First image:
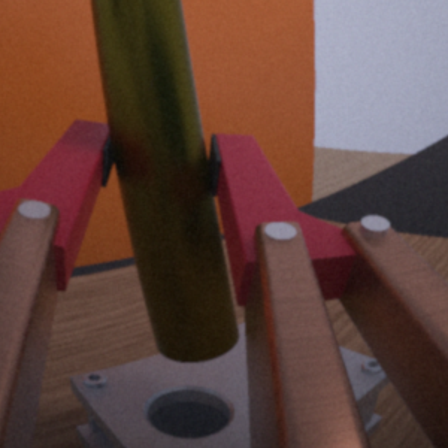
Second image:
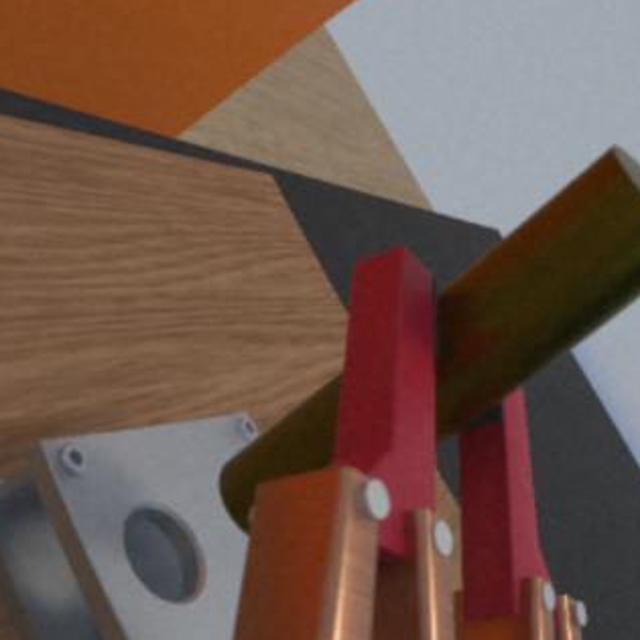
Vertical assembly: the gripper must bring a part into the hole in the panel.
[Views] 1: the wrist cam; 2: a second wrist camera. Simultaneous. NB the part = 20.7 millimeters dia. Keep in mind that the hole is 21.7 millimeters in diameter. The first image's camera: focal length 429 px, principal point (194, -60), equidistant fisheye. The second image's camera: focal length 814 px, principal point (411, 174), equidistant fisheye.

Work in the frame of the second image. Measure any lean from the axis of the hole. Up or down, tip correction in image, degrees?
Up 6°
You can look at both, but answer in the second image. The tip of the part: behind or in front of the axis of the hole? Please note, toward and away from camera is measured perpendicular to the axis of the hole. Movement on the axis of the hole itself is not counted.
behind
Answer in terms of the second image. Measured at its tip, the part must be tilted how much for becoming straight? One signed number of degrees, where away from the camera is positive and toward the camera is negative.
-9°
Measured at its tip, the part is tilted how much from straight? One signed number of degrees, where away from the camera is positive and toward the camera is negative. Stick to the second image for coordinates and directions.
+9°
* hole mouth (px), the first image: (189, 410)
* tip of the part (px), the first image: (197, 338)
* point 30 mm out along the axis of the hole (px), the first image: (191, 334)
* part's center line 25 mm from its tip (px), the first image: (180, 261)
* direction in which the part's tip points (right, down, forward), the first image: [0.16, 0.95, -0.26]
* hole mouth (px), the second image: (165, 552)
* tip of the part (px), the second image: (261, 499)
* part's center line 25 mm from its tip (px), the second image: (344, 440)
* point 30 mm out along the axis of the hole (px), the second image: (269, 501)
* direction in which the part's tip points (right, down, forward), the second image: [-0.70, 0.64, 0.33]
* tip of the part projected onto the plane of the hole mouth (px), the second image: (171, 544)
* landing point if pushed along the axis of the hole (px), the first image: (195, 405)
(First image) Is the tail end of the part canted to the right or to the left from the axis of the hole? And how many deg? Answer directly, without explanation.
left, 10°
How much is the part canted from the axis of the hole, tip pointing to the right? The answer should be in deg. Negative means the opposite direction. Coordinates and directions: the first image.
10
